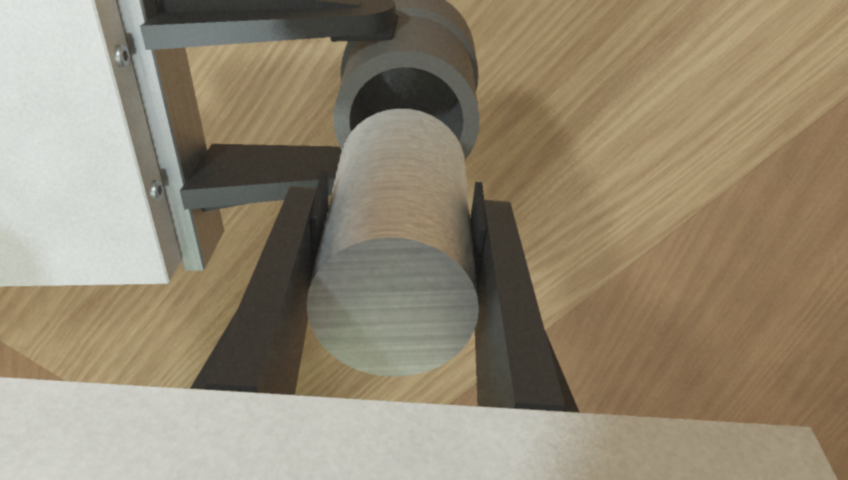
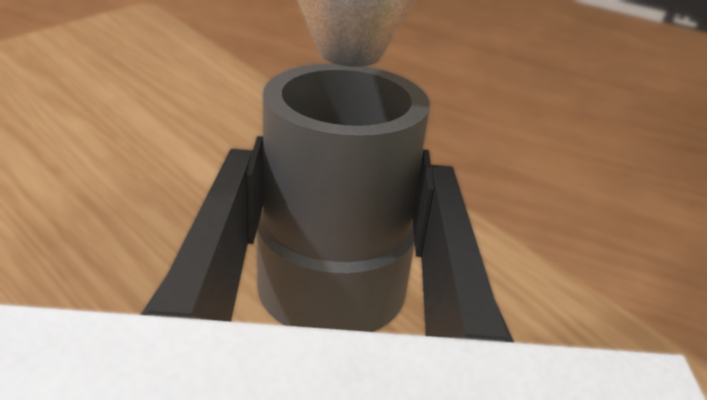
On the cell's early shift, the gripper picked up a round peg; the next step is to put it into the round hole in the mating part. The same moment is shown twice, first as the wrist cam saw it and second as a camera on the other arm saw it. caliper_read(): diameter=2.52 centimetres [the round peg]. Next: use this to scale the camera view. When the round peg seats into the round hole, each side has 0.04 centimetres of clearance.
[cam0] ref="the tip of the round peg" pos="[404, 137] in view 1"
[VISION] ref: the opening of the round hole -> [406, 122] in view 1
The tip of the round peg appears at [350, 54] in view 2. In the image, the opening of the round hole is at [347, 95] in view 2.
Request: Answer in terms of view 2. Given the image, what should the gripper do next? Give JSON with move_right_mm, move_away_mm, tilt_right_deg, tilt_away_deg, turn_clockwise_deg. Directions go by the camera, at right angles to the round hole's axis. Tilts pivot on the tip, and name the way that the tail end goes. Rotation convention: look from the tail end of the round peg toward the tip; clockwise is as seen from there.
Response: {"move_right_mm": 0.0, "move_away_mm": 0.2, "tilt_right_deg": 0, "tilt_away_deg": 0, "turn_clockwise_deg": 0}
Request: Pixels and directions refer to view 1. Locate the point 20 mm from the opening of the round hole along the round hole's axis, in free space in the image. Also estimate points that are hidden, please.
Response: [403, 159]
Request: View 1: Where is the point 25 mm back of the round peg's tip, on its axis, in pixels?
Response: [401, 190]
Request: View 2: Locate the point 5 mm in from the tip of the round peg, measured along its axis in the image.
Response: [352, 29]
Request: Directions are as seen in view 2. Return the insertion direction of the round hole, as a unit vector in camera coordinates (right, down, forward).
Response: [-0.08, 0.83, 0.56]
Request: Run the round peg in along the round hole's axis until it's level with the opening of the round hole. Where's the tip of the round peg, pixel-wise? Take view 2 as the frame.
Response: [347, 95]
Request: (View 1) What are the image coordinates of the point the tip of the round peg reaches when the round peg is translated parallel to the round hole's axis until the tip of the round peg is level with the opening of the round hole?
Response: [405, 122]
